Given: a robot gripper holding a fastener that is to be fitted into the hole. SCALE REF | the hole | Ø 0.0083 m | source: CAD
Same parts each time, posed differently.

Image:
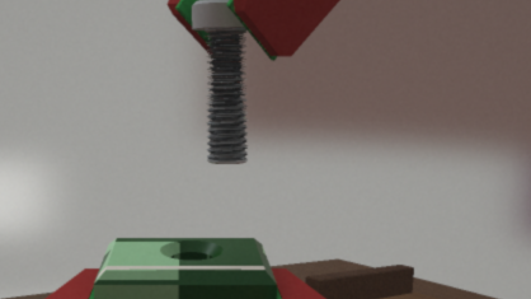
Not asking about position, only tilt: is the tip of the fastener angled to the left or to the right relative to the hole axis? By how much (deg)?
Right, 1.3°
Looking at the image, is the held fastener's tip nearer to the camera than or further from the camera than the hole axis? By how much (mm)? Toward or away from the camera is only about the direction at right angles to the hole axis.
Further, 7.3 mm
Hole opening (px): (191, 249)

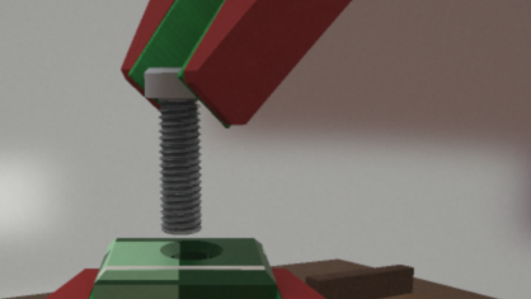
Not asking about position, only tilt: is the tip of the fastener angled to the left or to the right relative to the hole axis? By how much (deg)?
Right, 0.7°
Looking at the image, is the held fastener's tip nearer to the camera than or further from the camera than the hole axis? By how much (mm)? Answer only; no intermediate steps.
Further, 3.4 mm
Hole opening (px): (191, 249)

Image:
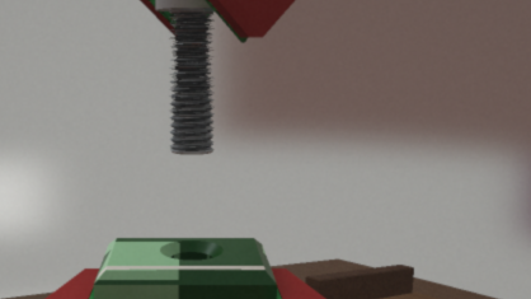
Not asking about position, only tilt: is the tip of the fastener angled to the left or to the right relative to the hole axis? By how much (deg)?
Right, 0.2°
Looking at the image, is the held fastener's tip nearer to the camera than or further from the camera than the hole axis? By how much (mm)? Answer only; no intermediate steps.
0.0 mm
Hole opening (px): (191, 249)

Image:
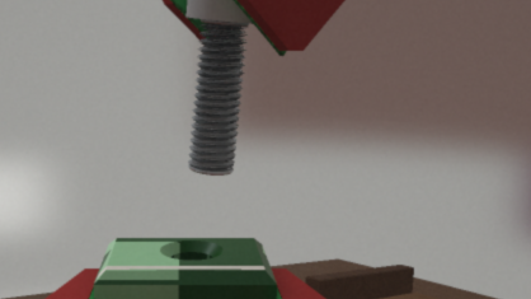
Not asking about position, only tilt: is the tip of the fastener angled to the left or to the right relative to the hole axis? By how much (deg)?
Left, 4.7°
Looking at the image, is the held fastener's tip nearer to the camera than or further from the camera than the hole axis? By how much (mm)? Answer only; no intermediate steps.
Nearer, 6.2 mm
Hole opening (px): (191, 249)

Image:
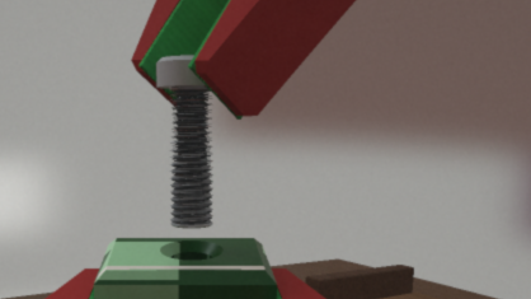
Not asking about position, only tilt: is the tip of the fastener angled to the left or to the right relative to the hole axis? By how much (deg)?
Right, 0.3°
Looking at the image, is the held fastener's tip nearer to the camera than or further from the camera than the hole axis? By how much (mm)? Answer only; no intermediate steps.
Further, 0.1 mm
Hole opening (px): (191, 249)

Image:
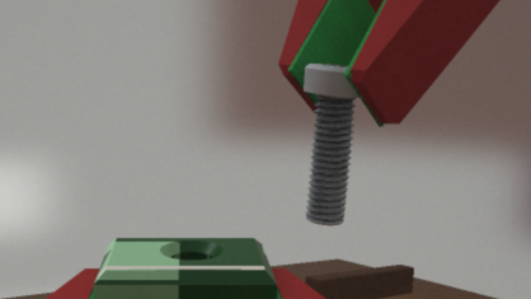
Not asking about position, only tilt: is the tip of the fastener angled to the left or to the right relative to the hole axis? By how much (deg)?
Left, 1.7°
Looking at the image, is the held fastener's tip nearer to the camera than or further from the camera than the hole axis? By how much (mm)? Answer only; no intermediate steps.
Further, 10.6 mm
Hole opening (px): (191, 249)
